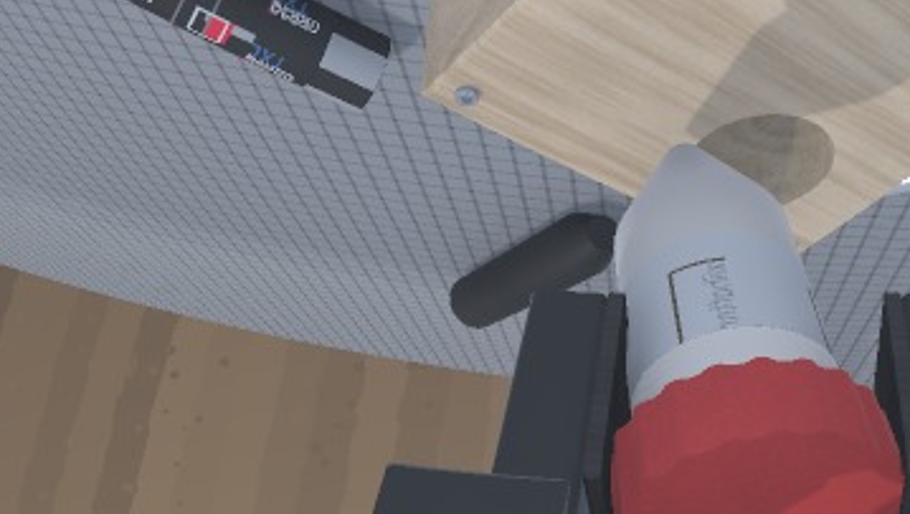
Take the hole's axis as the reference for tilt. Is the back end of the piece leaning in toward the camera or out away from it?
toward
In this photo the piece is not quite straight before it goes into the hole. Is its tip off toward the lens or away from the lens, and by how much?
Away from the lens, 17°
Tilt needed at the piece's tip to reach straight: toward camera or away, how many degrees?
Toward, 17°
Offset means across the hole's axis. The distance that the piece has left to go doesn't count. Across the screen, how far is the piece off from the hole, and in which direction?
12.8 mm to the left
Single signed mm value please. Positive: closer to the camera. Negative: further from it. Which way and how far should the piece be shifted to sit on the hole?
-11.9
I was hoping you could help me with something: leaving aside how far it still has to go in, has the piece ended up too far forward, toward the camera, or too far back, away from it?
forward
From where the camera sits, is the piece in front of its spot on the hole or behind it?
in front
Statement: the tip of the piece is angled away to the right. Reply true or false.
false
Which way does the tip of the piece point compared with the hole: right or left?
Left
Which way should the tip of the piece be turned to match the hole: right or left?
Right
